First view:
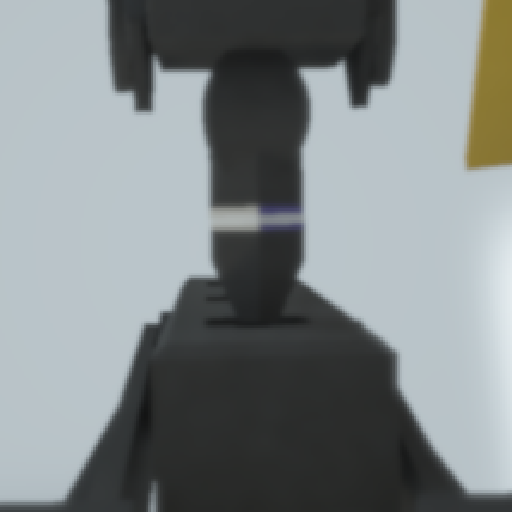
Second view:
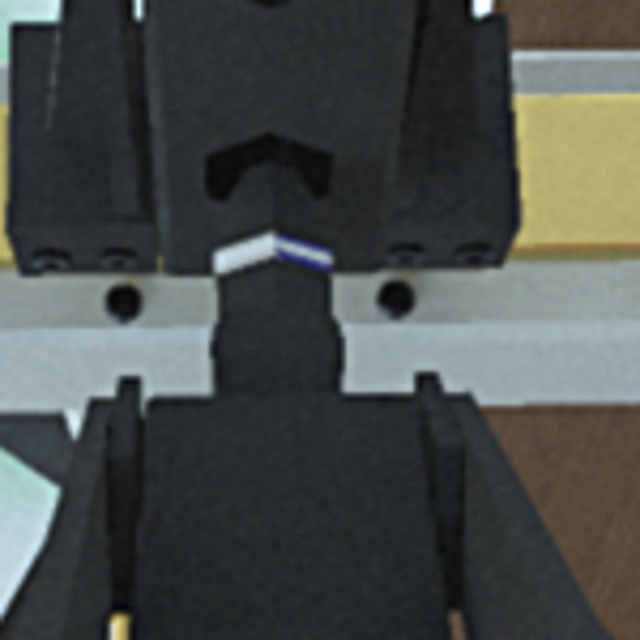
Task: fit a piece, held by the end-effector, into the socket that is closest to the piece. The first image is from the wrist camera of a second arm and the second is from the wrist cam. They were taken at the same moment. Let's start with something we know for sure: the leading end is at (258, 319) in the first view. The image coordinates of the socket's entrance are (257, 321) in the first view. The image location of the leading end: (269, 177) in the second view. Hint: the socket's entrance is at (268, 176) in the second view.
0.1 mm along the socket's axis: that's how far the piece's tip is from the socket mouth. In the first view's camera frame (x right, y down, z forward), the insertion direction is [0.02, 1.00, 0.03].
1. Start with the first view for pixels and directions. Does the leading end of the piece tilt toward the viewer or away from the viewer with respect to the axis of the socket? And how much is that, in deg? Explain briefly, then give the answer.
If it were straight, the piece would be seen about 84° from end-on
It's seen about 84° from end-on
Its tail end leans 84 - 84 = 0°
Answer: 0 degrees

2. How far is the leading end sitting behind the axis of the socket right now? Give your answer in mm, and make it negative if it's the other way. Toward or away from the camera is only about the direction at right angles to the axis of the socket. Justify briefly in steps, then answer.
The first view: leading end at (258, 319), socket at (257, 321)
The second view: leading end at (269, 177), socket at (268, 176)
Let g be the gap along the axis, d the offset away from the first view's camera, and s the offset to the right in the first view
s ≈ 0.1 mm
In the first view it looks 0.1 mm out along the axis: 0.99 g + 0.11 d = 0.1
In the second view it looks 0.2 mm out along the axis: 0.81 g - 0.58 d + 0.04 s = 0.2
Solving: g = 0.1 mm, d = -0.2 mm
Answer: -0.2
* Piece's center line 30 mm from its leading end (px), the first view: (252, 56)
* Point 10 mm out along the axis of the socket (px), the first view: (255, 233)
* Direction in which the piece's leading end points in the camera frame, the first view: [0.02, 1.00, 0.03]
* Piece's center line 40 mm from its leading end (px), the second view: (282, 565)
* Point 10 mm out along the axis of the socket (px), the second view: (271, 263)
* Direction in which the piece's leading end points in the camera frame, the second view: [0.00, -0.85, 0.53]
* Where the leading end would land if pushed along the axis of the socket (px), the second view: (269, 176)
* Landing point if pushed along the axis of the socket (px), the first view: (258, 321)
